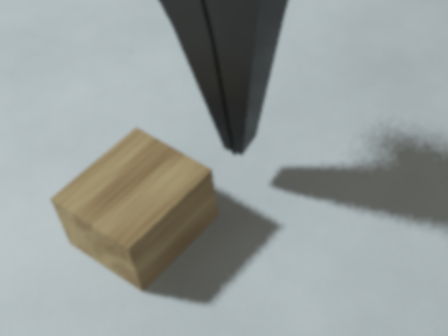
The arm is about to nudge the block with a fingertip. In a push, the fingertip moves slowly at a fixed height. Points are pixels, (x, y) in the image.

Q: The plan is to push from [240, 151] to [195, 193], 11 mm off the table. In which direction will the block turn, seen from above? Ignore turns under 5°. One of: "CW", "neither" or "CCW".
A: CW
